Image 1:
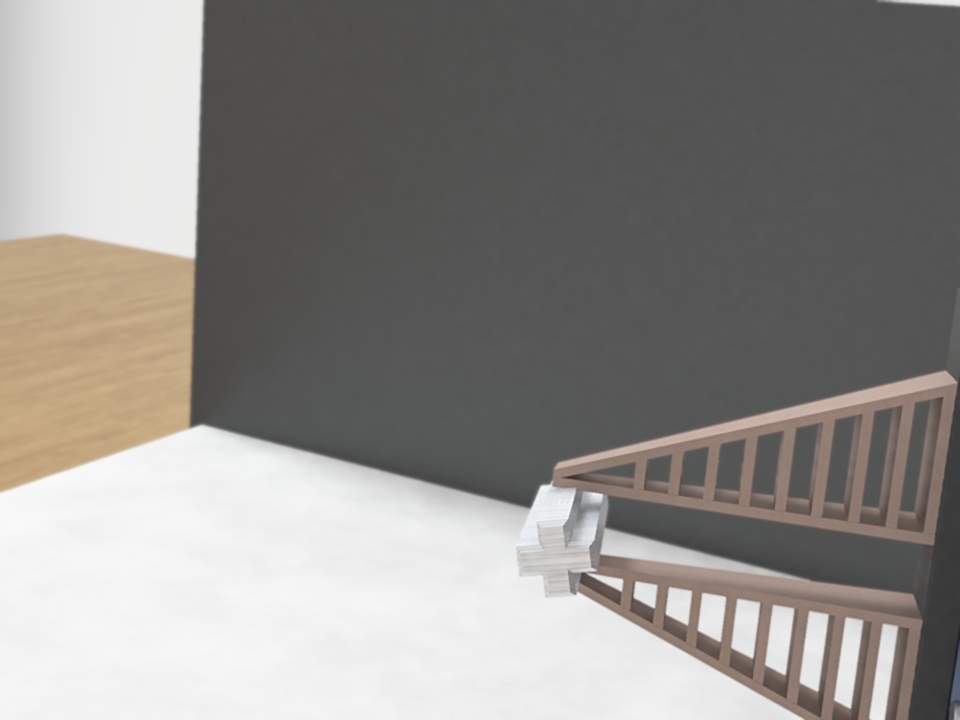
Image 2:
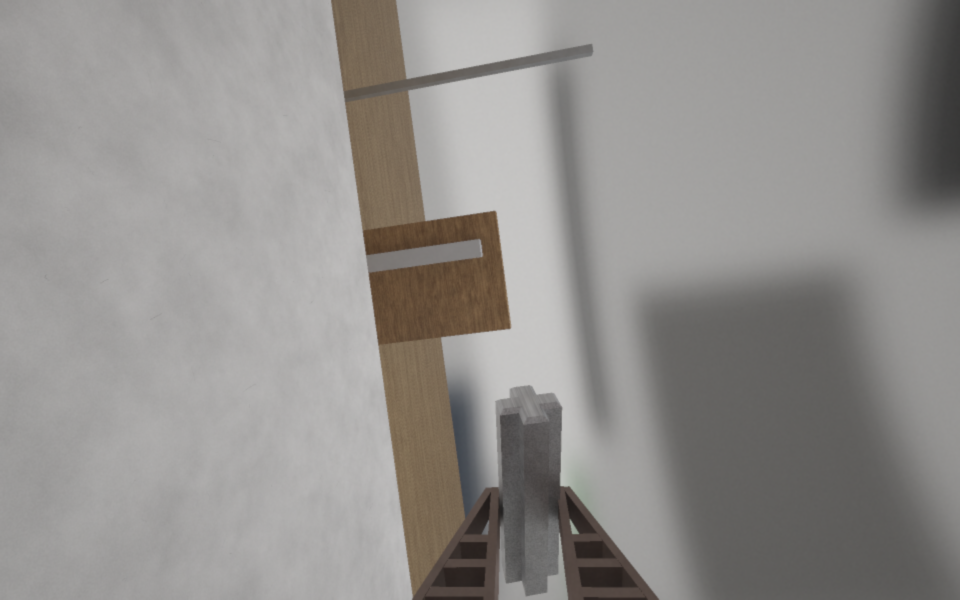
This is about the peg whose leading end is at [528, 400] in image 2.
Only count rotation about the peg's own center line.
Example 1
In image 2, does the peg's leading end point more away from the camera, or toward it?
toward
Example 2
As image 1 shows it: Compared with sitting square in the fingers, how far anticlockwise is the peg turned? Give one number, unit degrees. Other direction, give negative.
12
